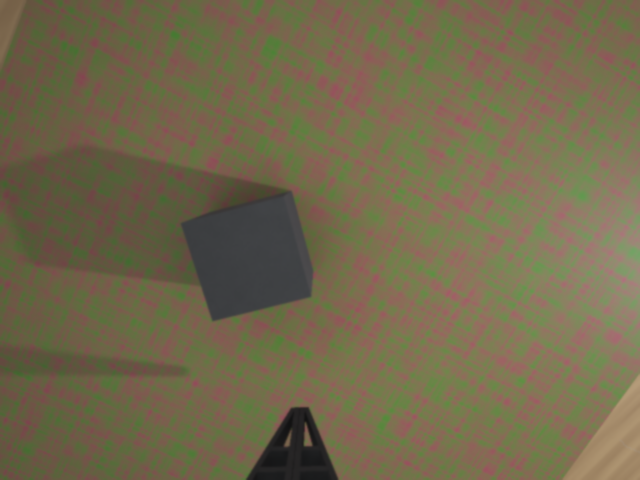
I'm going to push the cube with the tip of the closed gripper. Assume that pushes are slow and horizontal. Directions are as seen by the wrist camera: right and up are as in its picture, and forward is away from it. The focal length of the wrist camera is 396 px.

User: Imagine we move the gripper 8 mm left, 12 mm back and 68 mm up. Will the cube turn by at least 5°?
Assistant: Yes

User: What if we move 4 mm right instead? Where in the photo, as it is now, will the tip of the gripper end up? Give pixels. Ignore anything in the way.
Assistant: (309, 412)

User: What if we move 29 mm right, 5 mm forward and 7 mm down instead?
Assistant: (365, 423)

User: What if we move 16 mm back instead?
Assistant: (298, 429)
